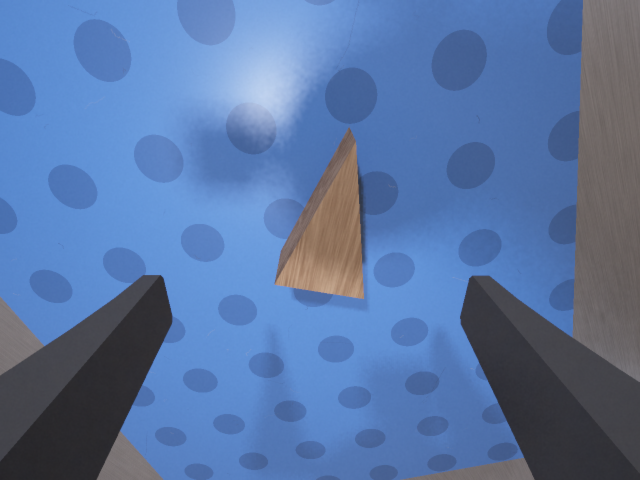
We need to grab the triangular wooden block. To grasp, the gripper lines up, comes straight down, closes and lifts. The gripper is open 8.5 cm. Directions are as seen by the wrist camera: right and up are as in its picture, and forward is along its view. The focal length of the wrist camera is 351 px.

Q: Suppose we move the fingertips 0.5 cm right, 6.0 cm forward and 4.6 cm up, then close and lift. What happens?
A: It's held firmly, and lifts cleanly.

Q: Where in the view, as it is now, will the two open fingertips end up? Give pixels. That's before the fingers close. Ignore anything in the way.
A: [234, 174] and [420, 174]

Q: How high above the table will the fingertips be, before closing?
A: 2.6 cm
